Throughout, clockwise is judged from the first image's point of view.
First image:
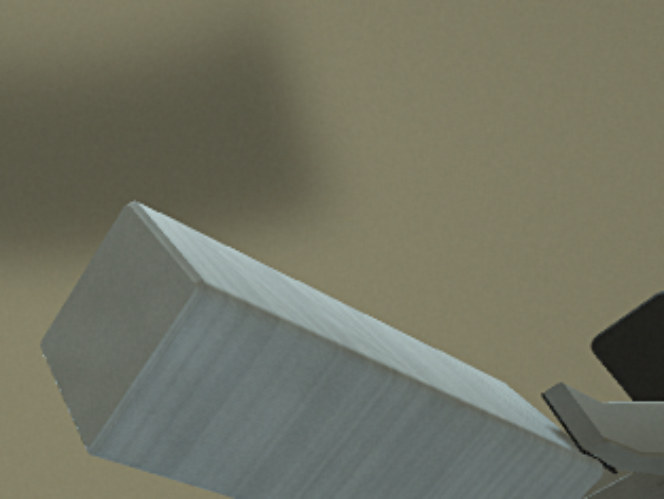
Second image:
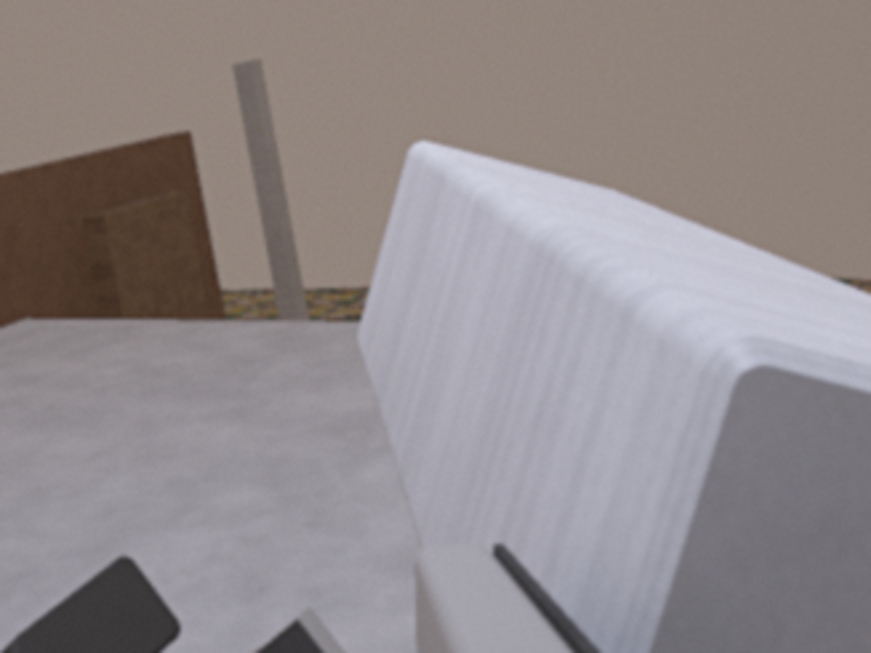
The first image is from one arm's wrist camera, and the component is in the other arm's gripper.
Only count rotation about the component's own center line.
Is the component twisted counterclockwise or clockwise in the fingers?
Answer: Counterclockwise

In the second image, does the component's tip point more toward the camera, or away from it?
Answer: Away
